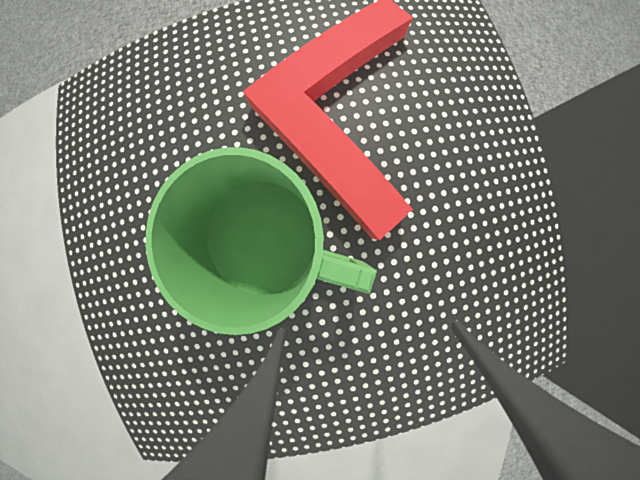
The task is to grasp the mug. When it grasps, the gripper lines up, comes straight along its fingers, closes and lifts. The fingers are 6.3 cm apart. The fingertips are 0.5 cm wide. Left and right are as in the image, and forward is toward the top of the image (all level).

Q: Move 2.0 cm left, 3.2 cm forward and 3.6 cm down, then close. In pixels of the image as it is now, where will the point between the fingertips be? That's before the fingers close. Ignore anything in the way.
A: (317, 240)

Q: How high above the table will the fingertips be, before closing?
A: 7.2 cm

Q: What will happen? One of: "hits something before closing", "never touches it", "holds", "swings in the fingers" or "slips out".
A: holds

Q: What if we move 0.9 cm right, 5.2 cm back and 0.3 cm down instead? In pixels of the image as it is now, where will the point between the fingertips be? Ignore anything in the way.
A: (385, 436)

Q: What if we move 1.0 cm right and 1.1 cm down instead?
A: (393, 321)

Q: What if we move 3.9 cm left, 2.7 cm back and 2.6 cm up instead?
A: (257, 435)

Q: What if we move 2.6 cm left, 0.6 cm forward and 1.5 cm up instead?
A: (297, 330)

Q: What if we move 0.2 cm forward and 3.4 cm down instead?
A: (359, 303)

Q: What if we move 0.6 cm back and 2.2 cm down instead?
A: (363, 328)

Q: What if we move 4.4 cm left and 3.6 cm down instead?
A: (266, 307)
